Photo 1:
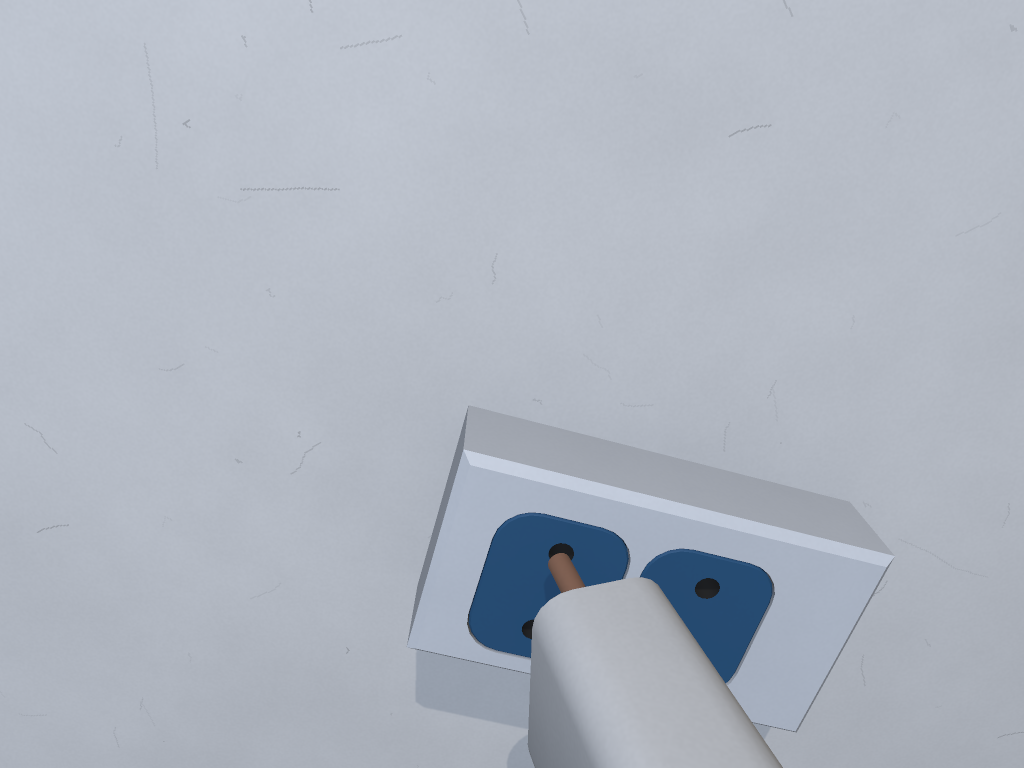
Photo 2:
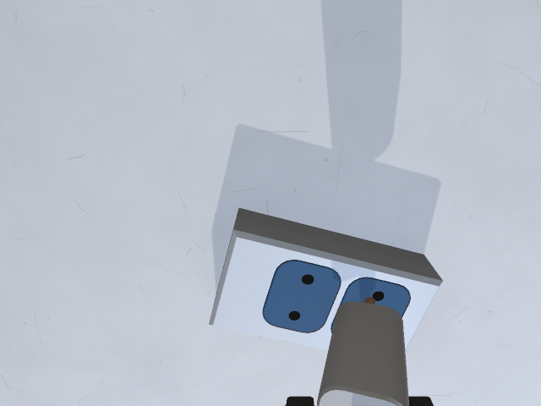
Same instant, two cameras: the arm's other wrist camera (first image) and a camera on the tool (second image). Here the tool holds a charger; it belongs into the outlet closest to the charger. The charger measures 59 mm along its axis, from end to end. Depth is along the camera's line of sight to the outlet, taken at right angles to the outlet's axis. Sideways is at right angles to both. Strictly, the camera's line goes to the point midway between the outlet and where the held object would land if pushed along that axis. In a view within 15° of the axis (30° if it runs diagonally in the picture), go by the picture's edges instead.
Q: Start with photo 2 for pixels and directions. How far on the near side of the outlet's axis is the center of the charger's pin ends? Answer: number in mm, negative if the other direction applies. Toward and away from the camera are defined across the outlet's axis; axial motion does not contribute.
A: -0.4
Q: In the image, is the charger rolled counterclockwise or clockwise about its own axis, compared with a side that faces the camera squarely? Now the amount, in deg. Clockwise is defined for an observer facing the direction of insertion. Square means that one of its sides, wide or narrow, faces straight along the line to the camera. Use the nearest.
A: Clockwise, 1.2 degrees
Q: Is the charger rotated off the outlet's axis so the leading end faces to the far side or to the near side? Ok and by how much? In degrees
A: Far side, 10.8 degrees
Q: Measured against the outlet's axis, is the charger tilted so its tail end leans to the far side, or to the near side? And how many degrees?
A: Near side, 10.8 degrees
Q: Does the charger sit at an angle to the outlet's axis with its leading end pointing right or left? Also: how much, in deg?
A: Right, 13.4 degrees
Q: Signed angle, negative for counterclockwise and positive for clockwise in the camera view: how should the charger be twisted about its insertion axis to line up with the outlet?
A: 15.5°
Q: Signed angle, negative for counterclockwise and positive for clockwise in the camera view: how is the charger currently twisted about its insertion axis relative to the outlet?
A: -15.5°
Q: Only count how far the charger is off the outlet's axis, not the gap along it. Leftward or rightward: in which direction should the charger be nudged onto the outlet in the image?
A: Rightward
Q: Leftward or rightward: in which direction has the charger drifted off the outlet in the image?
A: Leftward
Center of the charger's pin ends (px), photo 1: (555, 598)
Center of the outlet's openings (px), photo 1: (547, 592)
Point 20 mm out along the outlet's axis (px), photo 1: (553, 664)
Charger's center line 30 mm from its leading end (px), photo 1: (618, 726)
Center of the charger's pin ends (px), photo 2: (368, 320)
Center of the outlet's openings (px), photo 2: (369, 313)
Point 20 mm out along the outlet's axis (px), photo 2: (382, 350)
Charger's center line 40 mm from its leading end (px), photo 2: (362, 396)
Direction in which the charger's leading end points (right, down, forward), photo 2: [0.28, -0.27, 0.92]
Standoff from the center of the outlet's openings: 3.1 mm
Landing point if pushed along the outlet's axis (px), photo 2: (366, 315)
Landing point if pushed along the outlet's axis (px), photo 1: (554, 588)
